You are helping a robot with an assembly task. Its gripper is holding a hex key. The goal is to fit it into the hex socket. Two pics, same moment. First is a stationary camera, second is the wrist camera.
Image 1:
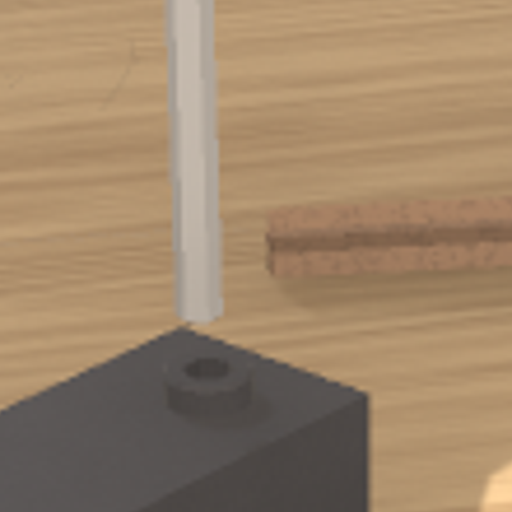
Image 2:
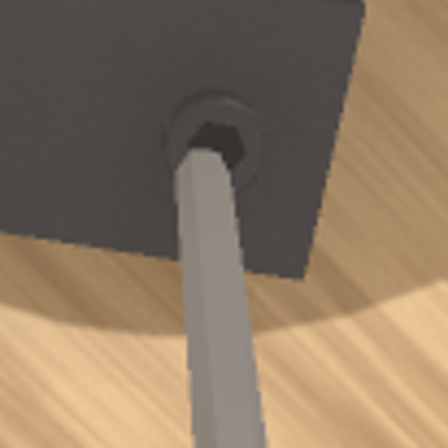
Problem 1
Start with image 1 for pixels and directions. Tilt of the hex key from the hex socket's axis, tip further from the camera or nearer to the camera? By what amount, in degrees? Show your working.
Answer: Tip at (199, 316)
30 mm back along its center line: (189, 24)
If it were straight, that would be at (190, 22)
The difference has a component of 2.2 px nearer to the camera
At about 3.73 px/mm, that's 2.2 / 3.73 = 0.6 mm
Its back end leans asin(0.6 / 30) = 1° that way, so its tip points further from the camera
Answer: Further, 1°
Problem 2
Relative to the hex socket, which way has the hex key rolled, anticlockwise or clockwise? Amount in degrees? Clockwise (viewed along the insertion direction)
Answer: Anticlockwise, 7°
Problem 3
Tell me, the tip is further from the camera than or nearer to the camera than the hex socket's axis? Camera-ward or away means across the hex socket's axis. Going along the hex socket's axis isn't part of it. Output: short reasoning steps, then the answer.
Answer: Image 1: tip at (199, 316), hex socket at (208, 368)
Image 2: tip at (202, 172), hex socket at (215, 149)
Let g be the gap along the axis, d the offset away from image 1's camera, and s the offset to the right in image 1
s ≈ -0.7 mm
In image 1 it looks 5.1 mm out along the axis: 0.91 g + 0.42 d = 5.1
In image 2 it looks -1.4 mm across the axis (right is positive): 0.93 d + 0.38 s = -1.4
Solving: g = 6.2 mm, d = -1.2 mm
Answer: Nearer
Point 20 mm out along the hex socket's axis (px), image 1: (202, 177)
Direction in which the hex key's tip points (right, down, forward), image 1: [0.02, 0.92, 0.40]
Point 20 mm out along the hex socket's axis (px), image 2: (230, 225)
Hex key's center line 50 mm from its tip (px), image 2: (228, 422)
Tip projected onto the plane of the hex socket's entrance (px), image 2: (198, 150)
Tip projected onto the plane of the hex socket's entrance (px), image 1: (200, 374)
